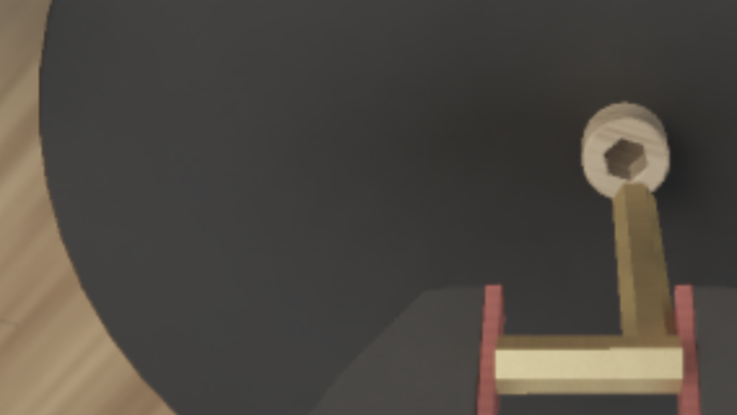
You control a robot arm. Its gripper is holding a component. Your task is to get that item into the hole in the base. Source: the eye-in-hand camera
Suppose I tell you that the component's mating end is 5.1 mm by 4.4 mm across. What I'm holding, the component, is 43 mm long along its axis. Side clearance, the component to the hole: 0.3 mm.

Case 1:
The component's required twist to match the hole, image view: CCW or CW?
CW
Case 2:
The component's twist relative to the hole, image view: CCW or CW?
CCW
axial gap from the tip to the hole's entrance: 7 mm
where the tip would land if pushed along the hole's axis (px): [632, 179]
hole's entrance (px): [626, 160]
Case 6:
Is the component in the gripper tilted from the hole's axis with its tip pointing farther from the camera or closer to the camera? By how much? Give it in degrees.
1° closer
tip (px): [633, 198]
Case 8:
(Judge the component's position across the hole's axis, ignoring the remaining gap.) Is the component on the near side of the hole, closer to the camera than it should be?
No
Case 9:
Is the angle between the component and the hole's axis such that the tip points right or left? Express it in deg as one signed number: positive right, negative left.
0
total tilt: 1°
